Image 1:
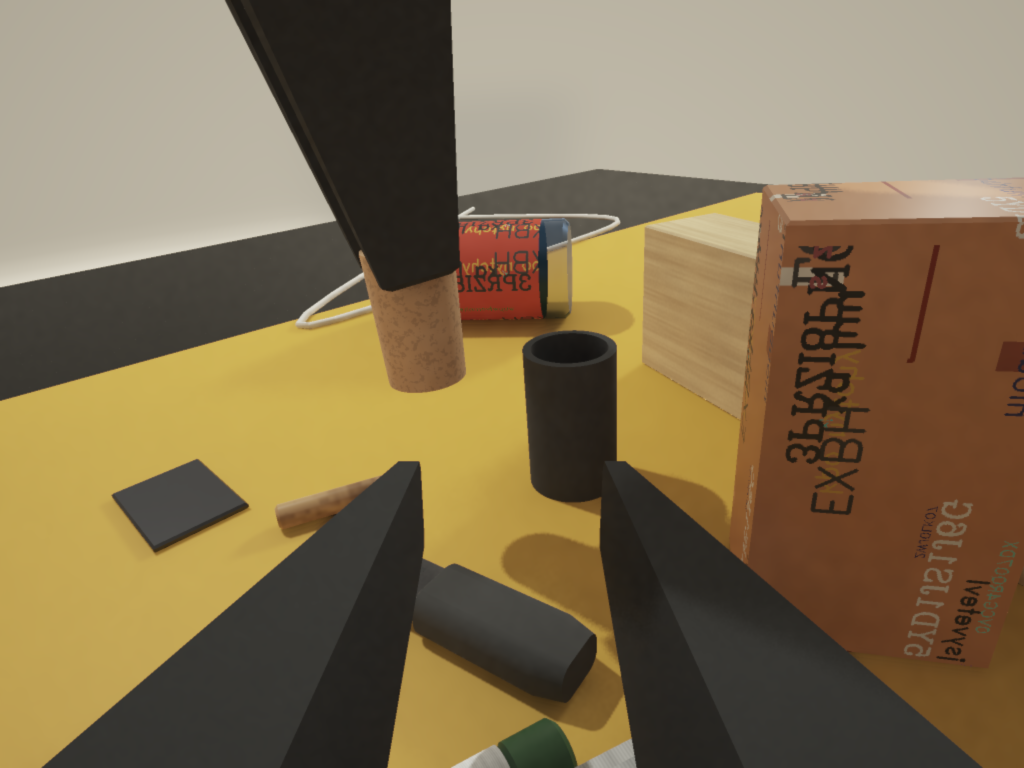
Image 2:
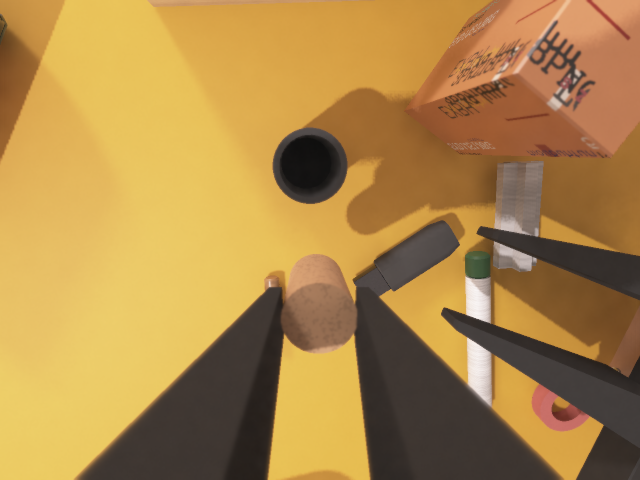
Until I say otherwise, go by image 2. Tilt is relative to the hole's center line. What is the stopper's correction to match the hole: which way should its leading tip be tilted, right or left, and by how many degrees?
Left, 2 degrees
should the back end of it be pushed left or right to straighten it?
right
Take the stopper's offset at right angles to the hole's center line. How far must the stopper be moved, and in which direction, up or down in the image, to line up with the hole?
37.1 mm up
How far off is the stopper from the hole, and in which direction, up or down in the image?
37.1 mm down
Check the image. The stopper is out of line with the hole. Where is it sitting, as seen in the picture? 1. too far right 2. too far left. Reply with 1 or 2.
1
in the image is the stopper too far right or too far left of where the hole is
too far right
